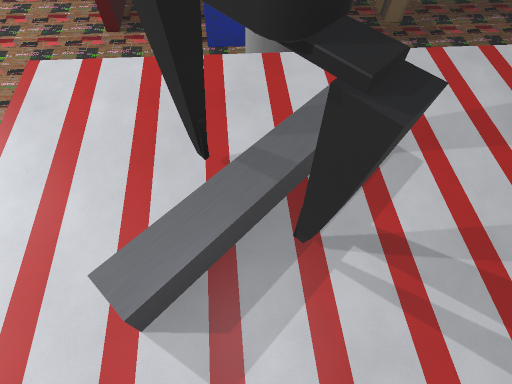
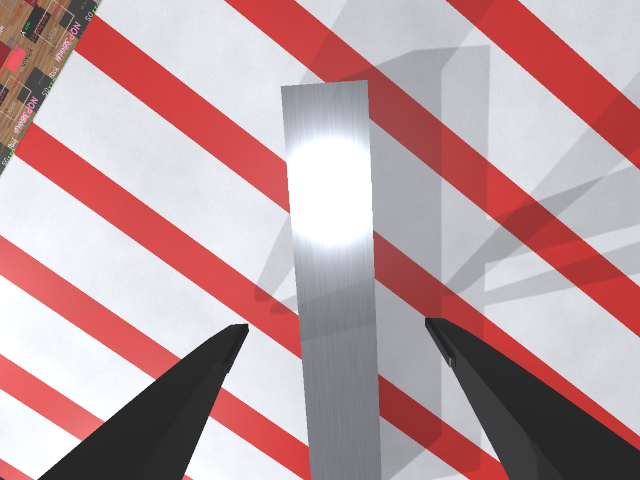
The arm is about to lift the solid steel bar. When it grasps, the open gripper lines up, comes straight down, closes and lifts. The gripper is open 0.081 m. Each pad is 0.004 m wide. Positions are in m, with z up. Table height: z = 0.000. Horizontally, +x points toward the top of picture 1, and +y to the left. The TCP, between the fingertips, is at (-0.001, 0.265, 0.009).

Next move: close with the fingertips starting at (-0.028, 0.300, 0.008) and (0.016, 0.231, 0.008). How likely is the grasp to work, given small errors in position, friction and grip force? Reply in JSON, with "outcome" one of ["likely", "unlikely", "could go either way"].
{"outcome": "unlikely"}
